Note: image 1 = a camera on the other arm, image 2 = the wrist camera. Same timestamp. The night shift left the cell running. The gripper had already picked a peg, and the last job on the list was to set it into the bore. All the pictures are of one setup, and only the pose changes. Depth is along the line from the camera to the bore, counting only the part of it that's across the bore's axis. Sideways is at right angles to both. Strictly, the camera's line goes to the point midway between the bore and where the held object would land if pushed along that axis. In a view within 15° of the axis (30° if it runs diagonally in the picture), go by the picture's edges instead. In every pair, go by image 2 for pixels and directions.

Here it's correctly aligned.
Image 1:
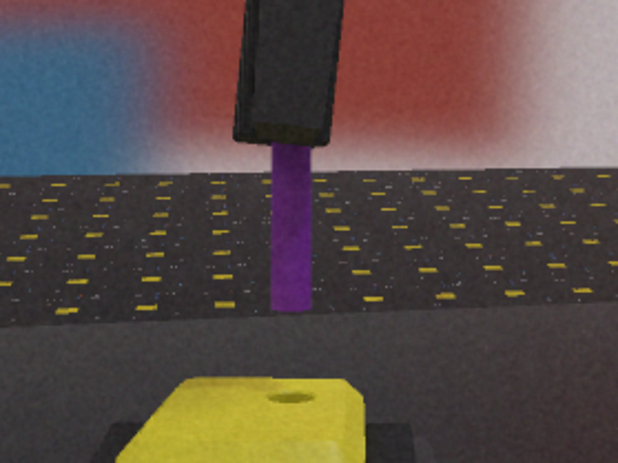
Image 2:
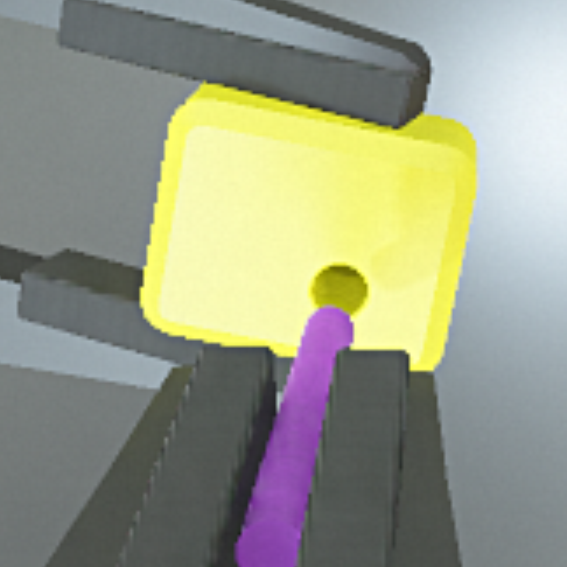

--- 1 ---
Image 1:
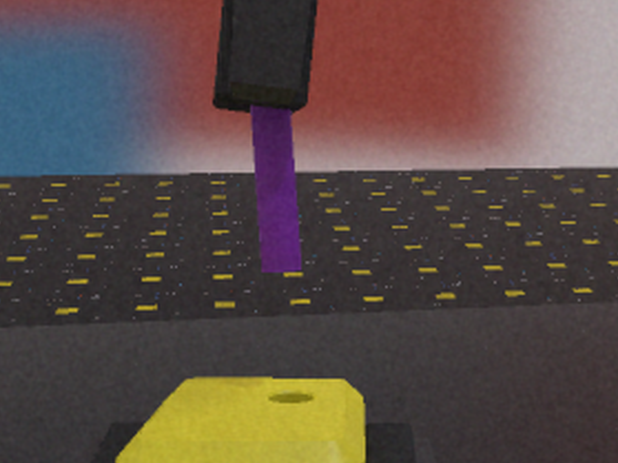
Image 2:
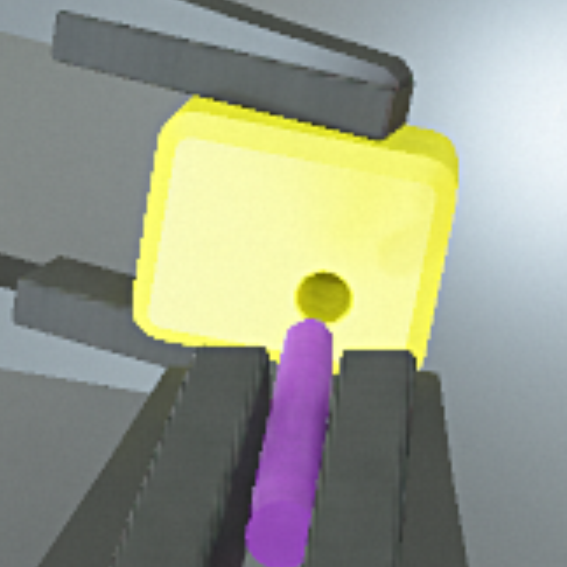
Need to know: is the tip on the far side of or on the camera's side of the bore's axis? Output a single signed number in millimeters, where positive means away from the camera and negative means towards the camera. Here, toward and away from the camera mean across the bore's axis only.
-1.2
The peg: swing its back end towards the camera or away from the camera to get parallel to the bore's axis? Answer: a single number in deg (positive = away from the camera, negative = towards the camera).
4
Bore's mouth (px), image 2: (323, 299)
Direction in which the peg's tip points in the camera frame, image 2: [-0.06, -0.13, 0.99]
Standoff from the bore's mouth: 15.9 mm

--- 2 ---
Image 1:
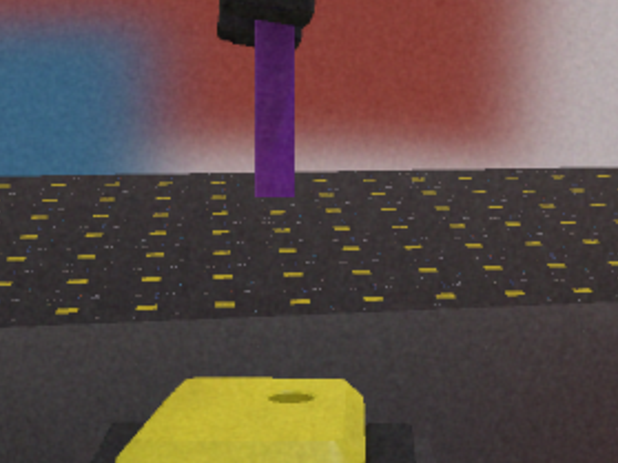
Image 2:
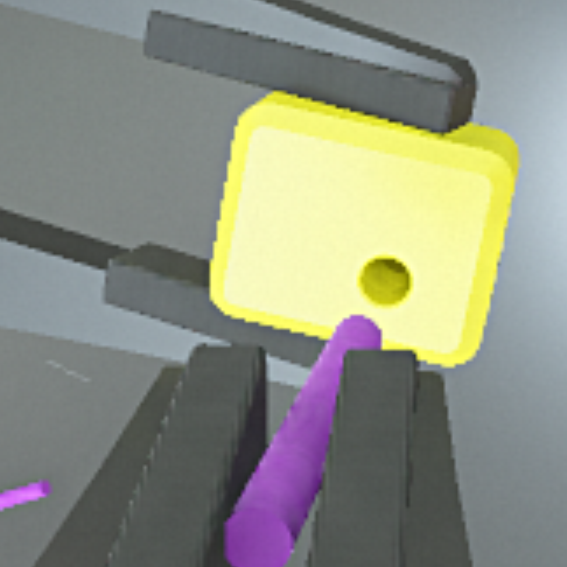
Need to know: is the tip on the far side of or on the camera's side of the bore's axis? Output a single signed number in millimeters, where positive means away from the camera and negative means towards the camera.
-2.2
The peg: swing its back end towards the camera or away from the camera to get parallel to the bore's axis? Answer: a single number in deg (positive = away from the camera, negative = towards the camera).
0
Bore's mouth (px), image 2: (385, 282)
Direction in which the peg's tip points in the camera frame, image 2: [0.10, -0.15, 0.98]
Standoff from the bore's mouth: 25.2 mm

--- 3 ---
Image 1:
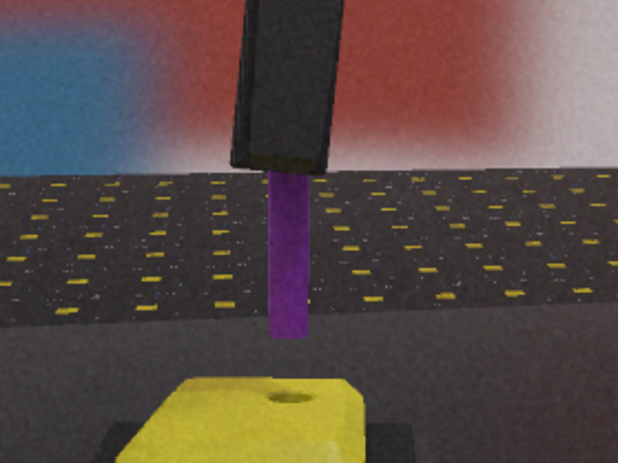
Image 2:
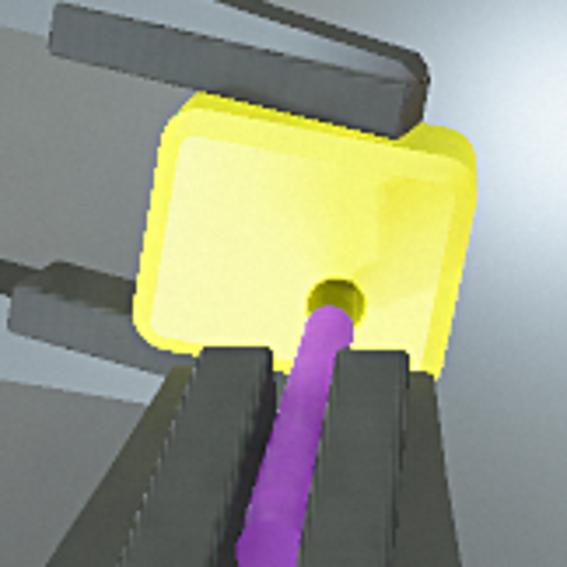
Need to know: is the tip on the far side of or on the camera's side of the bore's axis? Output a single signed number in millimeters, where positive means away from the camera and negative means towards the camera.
-0.3
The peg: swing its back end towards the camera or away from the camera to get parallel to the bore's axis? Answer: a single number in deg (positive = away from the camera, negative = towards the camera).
0
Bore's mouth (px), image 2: (336, 306)
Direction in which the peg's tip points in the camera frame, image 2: [0.01, -0.19, 0.98]
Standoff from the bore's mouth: 7.8 mm

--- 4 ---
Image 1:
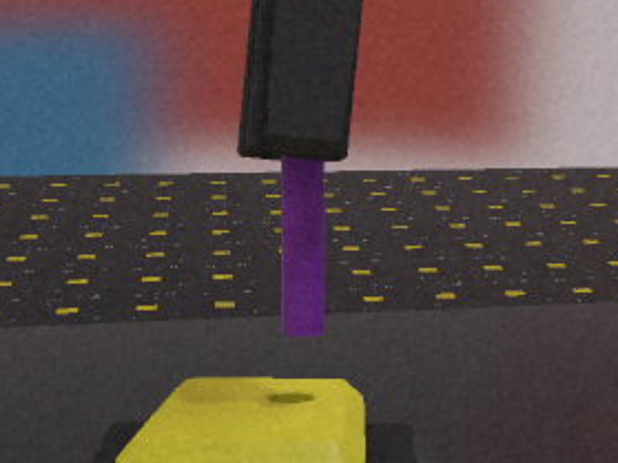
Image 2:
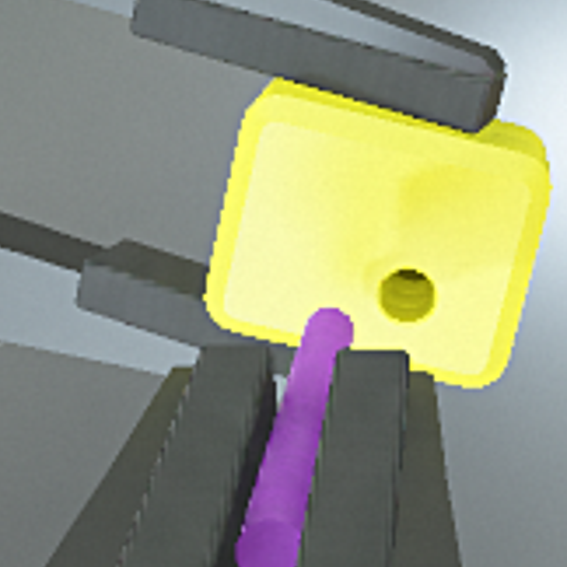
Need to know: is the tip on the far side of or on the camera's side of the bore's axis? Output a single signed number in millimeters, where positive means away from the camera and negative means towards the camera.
1.9
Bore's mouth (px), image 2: (407, 296)
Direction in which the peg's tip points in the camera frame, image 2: [0.01, -0.19, 0.98]
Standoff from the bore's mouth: 9.4 mm

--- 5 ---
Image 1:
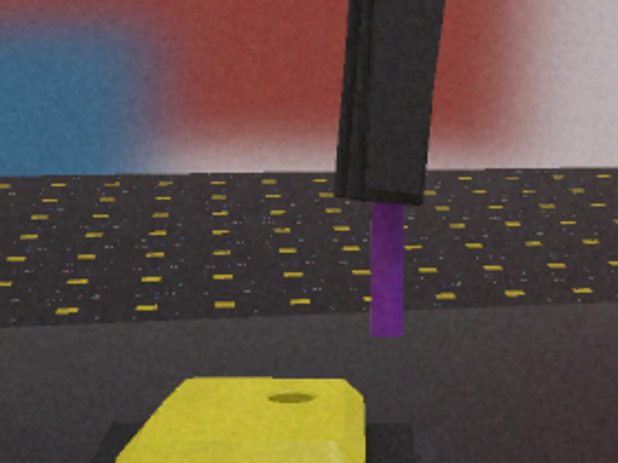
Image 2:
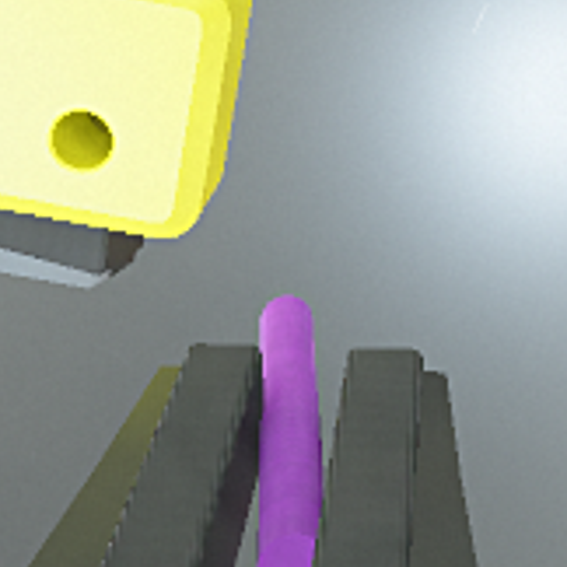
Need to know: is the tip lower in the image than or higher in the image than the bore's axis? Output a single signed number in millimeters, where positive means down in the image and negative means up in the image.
17.2
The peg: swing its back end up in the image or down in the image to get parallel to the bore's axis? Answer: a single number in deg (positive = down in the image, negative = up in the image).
-2
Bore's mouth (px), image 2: (81, 141)
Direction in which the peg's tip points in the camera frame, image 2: [-0.13, -0.24, 0.96]
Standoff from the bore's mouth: 3.5 mm
